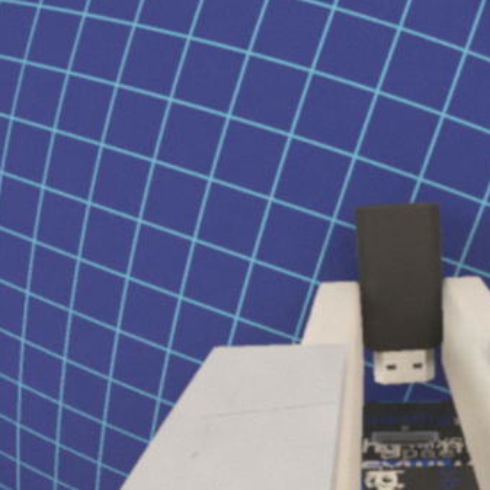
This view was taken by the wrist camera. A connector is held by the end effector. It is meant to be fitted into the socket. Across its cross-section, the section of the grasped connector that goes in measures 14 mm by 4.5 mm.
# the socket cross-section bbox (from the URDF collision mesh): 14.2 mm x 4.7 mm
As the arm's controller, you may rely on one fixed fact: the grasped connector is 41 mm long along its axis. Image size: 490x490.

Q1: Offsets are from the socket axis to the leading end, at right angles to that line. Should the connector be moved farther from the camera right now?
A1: No
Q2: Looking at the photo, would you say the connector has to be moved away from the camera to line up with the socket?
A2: No
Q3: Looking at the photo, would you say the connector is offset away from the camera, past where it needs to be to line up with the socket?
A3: Yes
